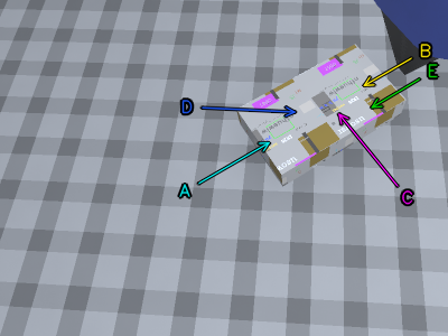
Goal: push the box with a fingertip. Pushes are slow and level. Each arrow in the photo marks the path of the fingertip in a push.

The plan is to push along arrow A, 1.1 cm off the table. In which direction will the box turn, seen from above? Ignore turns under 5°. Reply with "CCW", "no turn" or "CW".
no turn
